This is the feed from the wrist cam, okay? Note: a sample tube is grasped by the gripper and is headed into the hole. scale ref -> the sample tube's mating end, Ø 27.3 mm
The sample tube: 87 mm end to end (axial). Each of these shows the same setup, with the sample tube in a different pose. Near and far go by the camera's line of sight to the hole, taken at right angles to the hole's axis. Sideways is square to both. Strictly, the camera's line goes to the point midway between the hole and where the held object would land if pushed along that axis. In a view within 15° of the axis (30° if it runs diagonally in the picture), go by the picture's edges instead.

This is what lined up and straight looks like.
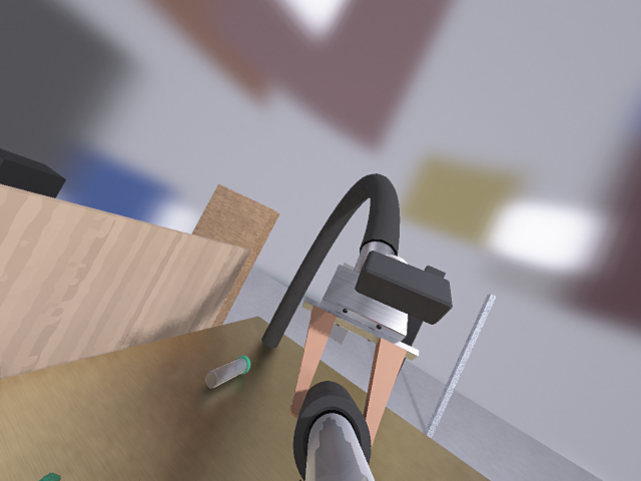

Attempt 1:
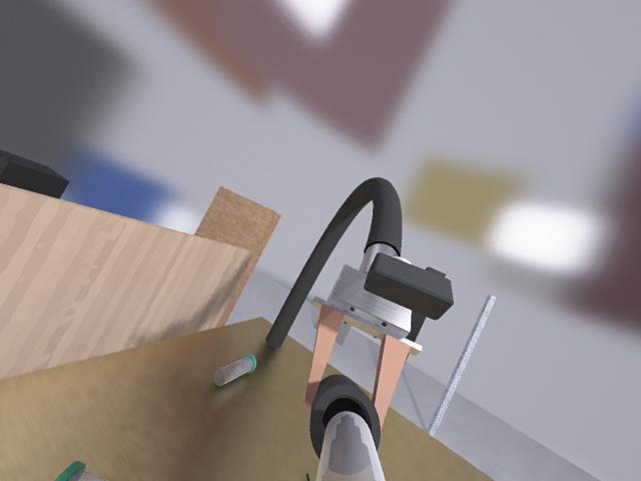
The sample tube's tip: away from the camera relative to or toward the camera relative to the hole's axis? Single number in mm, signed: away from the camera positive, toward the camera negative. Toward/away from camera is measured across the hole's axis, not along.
+3

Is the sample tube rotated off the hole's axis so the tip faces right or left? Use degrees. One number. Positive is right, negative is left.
+6

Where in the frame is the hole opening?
[345, 426]

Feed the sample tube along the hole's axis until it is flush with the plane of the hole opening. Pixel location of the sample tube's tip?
[345, 432]

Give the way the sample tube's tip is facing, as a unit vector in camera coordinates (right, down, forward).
[0.09, 0.41, 0.91]

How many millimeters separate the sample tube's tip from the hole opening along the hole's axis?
13 mm

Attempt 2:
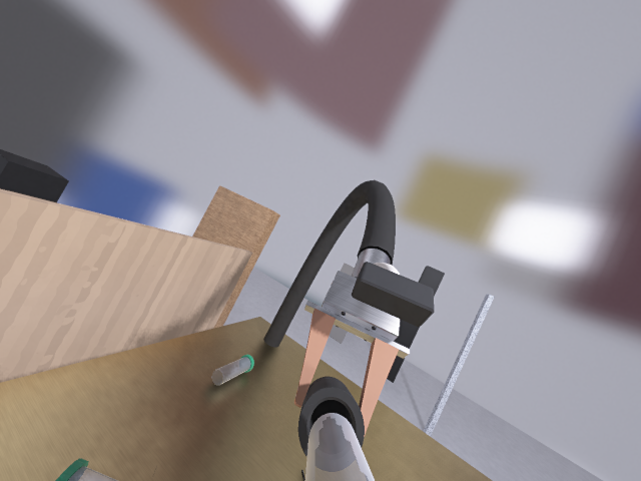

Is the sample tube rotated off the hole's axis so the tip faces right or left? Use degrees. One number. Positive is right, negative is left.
0

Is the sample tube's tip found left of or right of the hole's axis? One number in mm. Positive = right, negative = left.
-1

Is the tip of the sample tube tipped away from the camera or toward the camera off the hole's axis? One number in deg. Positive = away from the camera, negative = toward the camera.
0

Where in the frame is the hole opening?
[331, 426]

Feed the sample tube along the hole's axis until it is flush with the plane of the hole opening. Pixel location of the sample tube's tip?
[329, 426]

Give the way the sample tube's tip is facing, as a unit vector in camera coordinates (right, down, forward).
[-0.02, 0.42, 0.91]

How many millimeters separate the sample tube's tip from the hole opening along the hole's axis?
24 mm

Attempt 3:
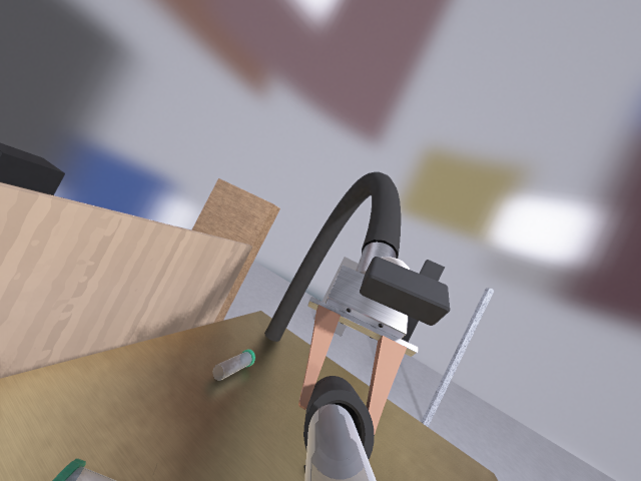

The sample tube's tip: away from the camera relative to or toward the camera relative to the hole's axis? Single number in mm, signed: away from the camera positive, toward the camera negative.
-6

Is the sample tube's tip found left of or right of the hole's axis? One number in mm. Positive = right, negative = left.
-4

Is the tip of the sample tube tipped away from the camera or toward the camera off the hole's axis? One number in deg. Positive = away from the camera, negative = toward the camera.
-2

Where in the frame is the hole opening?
[339, 431]

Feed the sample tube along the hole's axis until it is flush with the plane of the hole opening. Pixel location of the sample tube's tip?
[330, 422]

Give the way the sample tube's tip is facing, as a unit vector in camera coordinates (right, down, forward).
[-0.02, 0.37, 0.93]

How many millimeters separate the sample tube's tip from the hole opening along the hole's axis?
14 mm

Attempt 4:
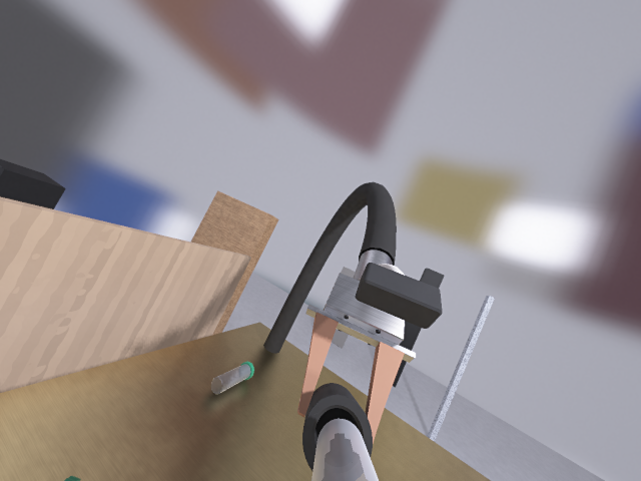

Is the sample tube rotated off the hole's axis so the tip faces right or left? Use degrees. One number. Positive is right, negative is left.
+3

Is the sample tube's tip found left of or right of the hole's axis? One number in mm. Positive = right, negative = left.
0

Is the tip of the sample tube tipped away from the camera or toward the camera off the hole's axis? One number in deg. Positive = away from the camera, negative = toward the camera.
+2

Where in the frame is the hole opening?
[337, 437]

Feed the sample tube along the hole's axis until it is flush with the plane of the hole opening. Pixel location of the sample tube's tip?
[337, 437]

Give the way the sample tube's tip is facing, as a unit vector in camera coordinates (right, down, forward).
[0.04, 0.46, 0.89]

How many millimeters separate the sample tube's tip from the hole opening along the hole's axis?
17 mm

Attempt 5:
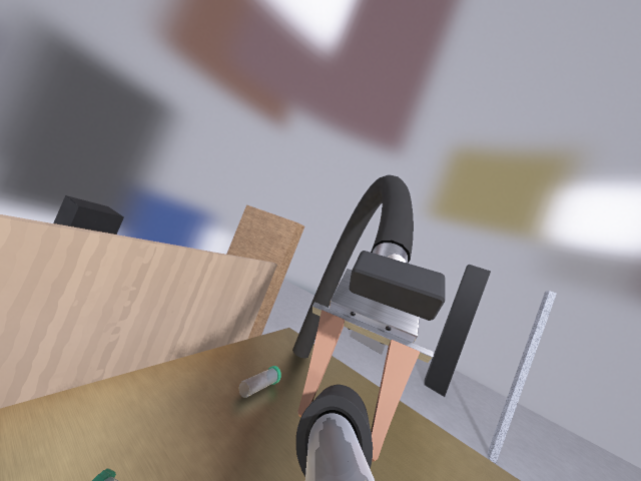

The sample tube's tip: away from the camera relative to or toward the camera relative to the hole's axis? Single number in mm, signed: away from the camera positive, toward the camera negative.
0

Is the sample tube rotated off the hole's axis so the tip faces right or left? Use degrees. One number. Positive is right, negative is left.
-10

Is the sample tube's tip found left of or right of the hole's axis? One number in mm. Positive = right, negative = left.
0

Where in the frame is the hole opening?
[333, 442]

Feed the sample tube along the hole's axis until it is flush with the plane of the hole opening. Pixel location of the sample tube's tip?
[332, 441]

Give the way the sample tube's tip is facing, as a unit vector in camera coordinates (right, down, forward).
[-0.02, 0.43, 0.90]

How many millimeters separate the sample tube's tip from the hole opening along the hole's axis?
2 mm

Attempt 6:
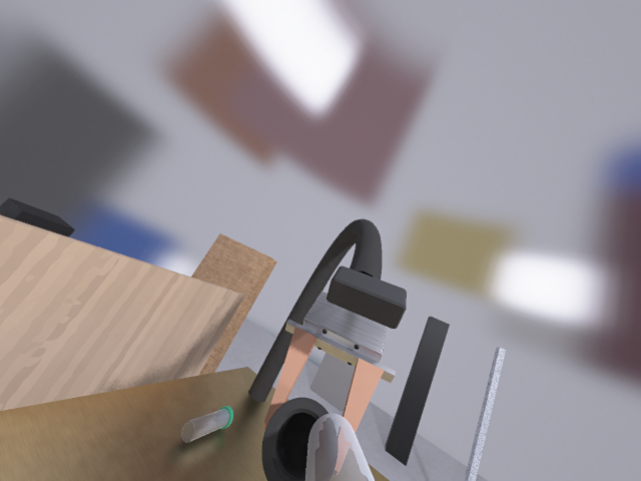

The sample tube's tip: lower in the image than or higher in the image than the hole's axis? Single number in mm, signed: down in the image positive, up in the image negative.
-1

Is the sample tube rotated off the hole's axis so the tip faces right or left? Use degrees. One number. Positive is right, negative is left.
0

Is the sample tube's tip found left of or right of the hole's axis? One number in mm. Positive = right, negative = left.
+19

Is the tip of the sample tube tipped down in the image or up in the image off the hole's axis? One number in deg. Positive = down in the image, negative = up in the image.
-13

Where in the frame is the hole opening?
[300, 444]

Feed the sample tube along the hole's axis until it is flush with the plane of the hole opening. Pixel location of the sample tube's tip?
[331, 441]

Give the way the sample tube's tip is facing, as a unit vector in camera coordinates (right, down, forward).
[-0.02, 0.43, 0.90]

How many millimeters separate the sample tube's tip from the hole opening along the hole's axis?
Can't tell exactly from nearly end-on: about 0 to 11 mm. A look from the side would settle it.
